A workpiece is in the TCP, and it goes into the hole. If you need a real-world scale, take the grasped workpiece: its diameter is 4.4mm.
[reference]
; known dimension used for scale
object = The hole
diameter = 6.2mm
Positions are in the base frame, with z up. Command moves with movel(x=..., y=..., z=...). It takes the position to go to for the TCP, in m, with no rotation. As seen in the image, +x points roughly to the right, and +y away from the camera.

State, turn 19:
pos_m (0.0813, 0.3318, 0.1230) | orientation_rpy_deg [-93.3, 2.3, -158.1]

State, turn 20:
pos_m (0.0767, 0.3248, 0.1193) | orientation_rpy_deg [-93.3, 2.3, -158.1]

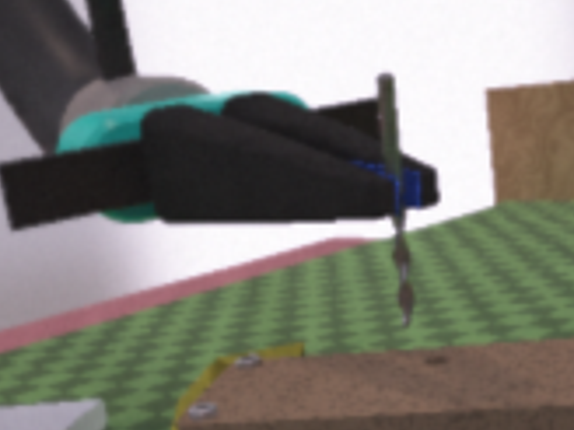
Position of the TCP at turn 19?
(0.0813, 0.3318, 0.1230)

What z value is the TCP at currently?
0.1193
